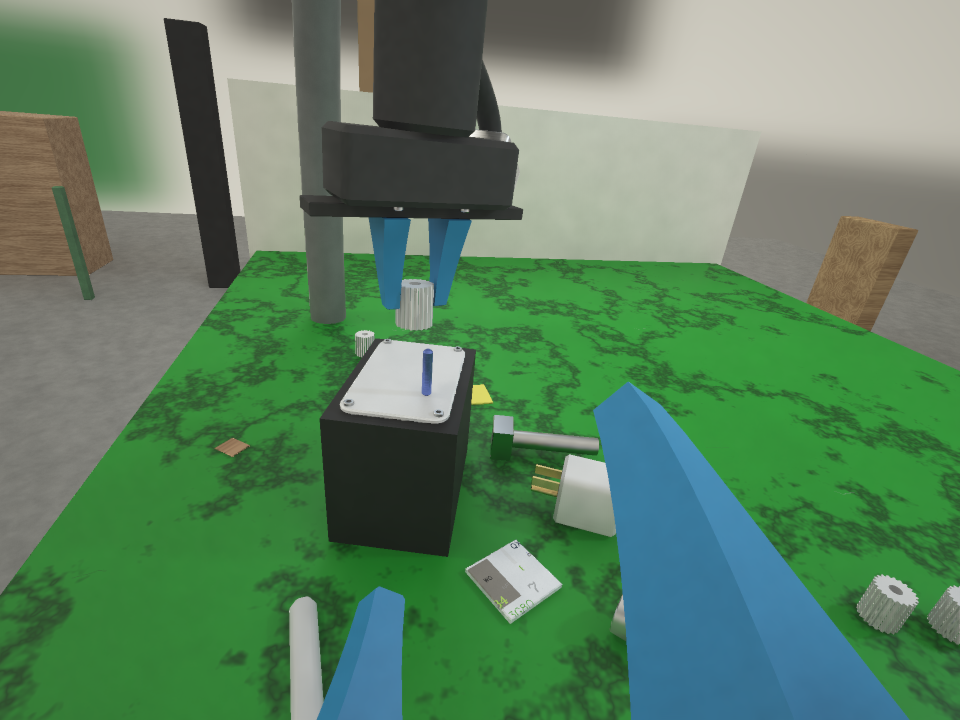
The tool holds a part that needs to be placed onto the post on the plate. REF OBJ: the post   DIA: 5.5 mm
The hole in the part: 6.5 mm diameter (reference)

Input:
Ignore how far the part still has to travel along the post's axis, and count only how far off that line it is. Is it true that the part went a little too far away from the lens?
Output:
Yes
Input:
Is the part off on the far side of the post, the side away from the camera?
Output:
Yes
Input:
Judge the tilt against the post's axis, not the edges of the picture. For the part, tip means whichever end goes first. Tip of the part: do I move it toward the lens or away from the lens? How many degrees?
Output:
Away from the lens, 3°
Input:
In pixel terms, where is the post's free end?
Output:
(428, 349)
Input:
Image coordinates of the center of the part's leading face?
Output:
(414, 324)
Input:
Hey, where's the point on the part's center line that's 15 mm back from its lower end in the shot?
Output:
(414, 297)
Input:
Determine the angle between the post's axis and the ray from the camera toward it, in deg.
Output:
65
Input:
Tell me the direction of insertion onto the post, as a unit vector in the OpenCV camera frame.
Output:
[-0.08, 0.89, 0.44]
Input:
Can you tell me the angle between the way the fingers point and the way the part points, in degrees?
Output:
3
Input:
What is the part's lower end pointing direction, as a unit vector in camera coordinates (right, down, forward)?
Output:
[-0.07, 0.92, 0.39]
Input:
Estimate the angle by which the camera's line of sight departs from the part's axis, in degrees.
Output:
71
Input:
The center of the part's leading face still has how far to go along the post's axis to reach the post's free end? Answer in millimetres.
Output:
10.9 mm
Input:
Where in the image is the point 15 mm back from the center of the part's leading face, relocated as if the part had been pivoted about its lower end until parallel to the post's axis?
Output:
(414, 298)
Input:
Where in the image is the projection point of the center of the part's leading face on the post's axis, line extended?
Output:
(428, 331)
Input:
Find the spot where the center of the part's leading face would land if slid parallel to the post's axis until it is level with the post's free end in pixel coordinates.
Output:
(413, 342)
